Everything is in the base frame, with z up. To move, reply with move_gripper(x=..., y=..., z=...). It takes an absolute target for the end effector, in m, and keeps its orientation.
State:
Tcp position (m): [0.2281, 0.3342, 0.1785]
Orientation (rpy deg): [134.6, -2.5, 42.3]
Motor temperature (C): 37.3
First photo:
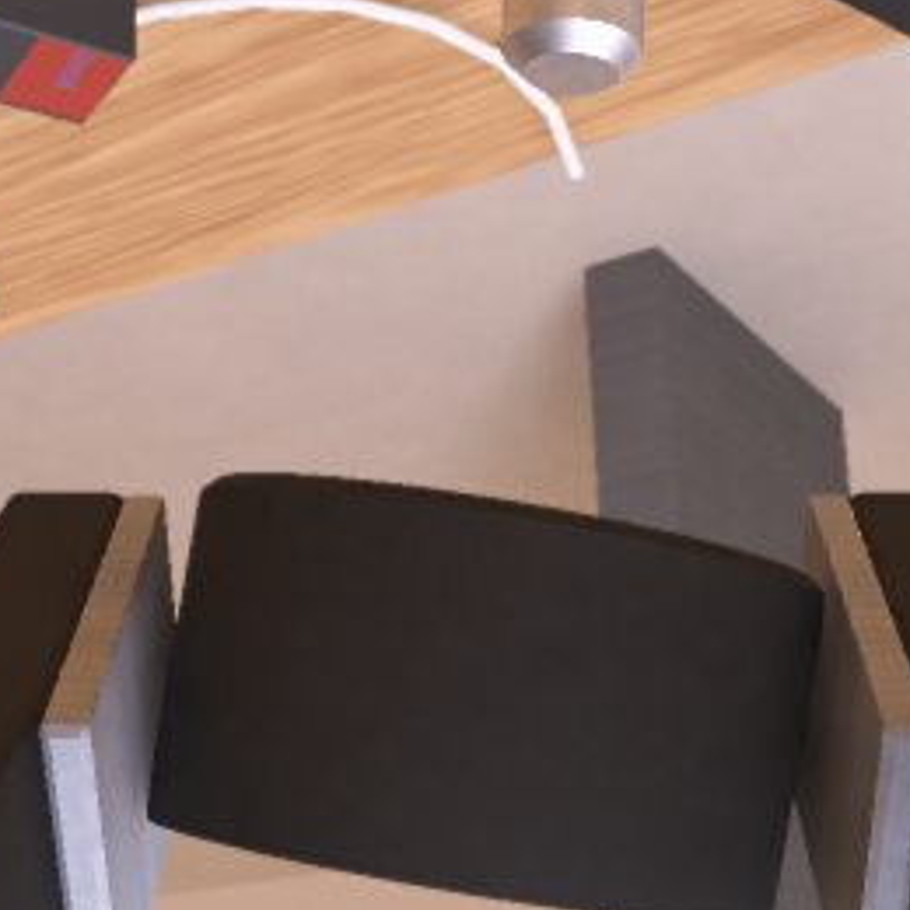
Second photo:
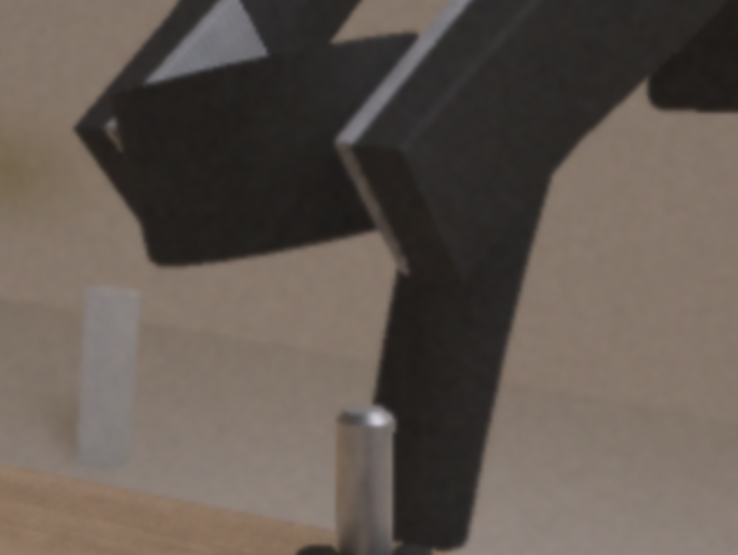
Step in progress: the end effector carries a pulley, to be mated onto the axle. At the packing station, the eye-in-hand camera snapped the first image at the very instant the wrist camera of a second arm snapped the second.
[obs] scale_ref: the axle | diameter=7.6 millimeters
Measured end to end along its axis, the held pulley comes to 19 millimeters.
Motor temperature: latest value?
37.3 C
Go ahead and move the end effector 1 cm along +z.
move_gripper(x=0.2281, y=0.3342, z=0.1885)
